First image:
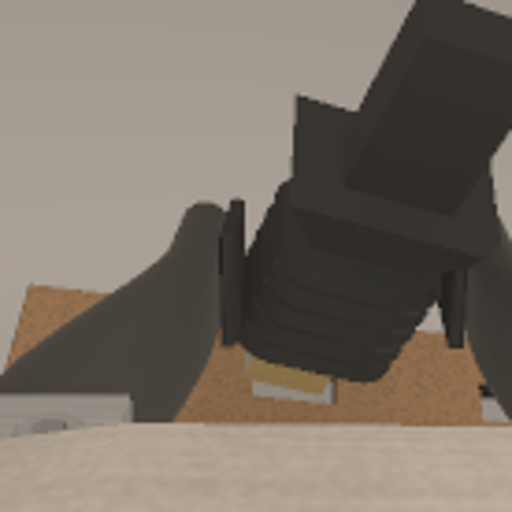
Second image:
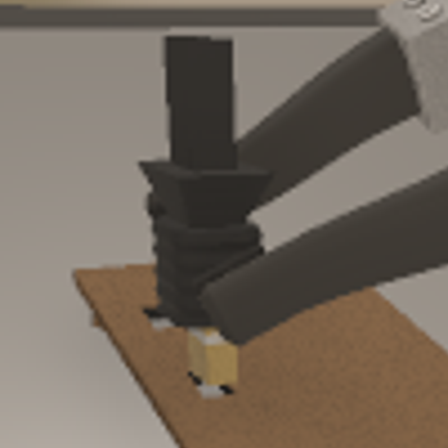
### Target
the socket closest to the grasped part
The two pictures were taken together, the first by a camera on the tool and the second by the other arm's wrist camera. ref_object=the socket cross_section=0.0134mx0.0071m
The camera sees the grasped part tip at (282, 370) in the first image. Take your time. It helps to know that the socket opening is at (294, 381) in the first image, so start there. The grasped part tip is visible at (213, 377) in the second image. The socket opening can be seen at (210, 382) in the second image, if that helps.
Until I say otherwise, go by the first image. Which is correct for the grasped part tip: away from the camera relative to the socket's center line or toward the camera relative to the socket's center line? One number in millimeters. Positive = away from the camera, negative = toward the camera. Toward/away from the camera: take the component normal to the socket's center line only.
-0.4
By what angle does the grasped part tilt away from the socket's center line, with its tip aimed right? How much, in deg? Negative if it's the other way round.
-11
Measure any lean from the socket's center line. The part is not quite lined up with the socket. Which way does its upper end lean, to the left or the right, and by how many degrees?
To the right, 11°
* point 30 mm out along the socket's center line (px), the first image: (327, 257)
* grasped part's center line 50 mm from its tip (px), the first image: (408, 158)
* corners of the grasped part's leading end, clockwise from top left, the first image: (246, 345), (319, 361), (318, 395), (243, 378)
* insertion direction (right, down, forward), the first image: [-0.21, 0.71, 0.67]
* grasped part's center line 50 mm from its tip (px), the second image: (202, 149)
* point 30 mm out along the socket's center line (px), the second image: (209, 259)
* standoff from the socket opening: 2.6 mm
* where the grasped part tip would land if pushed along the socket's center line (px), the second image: (213, 387)
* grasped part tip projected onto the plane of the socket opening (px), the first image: (279, 379)
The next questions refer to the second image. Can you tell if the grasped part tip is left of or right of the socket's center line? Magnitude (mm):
right, 0.8 mm
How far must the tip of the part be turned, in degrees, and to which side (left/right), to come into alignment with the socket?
2 degrees, left
